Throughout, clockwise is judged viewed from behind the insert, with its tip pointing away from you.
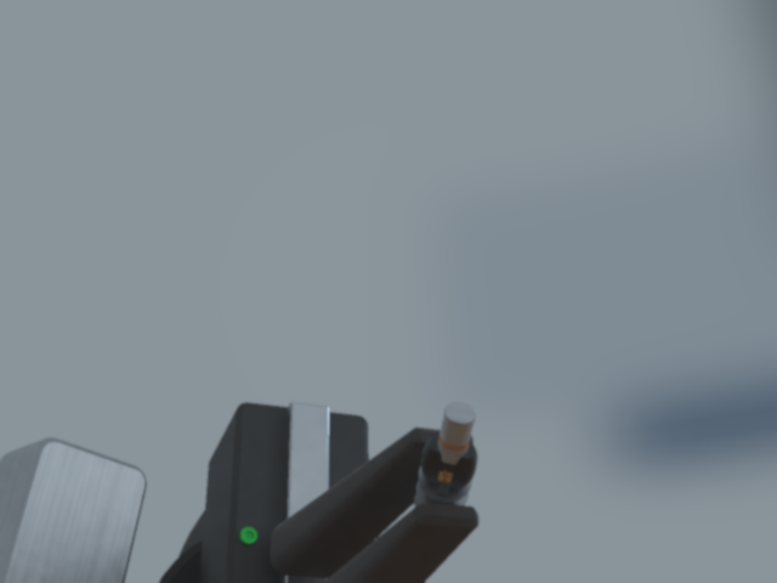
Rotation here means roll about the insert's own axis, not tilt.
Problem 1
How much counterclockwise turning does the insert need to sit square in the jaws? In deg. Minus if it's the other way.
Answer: -15
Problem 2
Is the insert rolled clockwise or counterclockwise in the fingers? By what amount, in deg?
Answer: Counterclockwise, 15 degrees
